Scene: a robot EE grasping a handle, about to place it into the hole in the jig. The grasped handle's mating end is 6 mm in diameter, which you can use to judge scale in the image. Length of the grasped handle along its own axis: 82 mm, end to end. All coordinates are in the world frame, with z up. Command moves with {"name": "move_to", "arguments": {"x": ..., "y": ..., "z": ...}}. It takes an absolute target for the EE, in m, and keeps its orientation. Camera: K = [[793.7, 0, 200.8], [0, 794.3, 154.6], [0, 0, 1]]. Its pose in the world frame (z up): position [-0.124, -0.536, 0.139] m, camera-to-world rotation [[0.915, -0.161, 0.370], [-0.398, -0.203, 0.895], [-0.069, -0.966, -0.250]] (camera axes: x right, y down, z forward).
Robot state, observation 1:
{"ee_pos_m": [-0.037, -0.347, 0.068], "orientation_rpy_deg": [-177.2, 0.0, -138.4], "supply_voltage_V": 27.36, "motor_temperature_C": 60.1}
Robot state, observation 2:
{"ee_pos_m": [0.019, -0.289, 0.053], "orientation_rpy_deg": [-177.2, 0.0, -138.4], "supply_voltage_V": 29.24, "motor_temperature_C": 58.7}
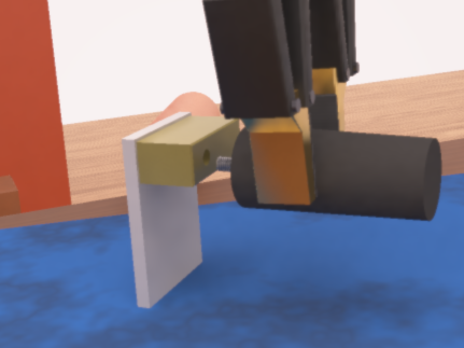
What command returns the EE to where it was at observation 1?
{"name": "move_to", "arguments": {"x": -0.037, "y": -0.347, "z": 0.068}}
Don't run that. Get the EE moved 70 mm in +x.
{"name": "move_to", "arguments": {"x": 0.089, "y": -0.289, "z": 0.053}}
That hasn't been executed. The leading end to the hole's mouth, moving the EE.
{"name": "move_to", "arguments": {"x": 0.014, "y": -0.287, "z": 0.056}}
